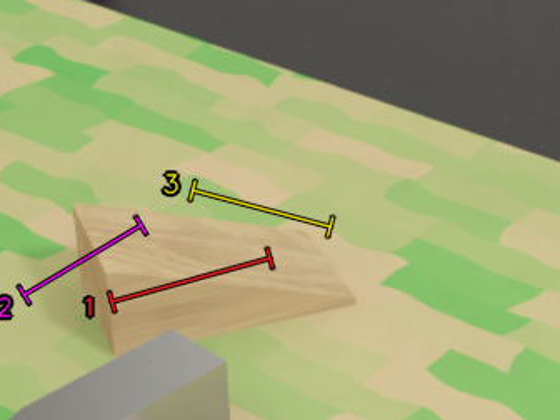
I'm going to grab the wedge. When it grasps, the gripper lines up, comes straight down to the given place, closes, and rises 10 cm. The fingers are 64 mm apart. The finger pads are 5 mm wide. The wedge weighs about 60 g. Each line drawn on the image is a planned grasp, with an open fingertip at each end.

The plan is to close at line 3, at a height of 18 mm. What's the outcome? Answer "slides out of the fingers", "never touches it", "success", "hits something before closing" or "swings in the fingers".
never touches it
